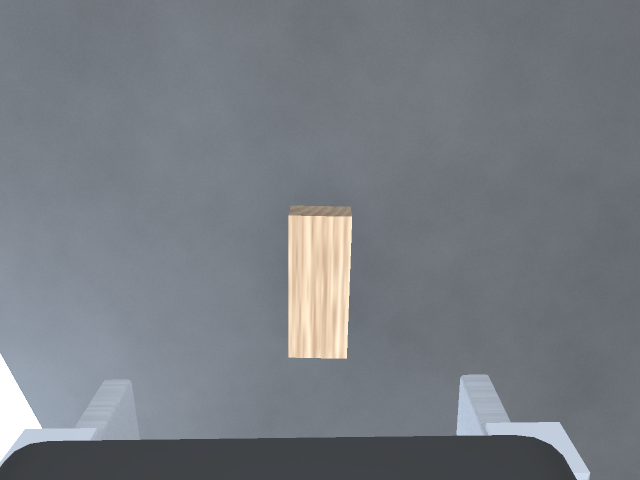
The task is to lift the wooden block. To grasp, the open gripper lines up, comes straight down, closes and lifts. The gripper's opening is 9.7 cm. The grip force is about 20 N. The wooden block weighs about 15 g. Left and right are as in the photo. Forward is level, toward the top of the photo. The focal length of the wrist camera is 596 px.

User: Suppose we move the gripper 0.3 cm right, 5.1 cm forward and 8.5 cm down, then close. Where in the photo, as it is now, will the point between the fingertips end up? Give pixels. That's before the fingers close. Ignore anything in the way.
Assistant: (311, 177)

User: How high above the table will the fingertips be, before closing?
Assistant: 0.6 cm

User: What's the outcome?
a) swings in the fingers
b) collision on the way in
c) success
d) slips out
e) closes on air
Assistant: e
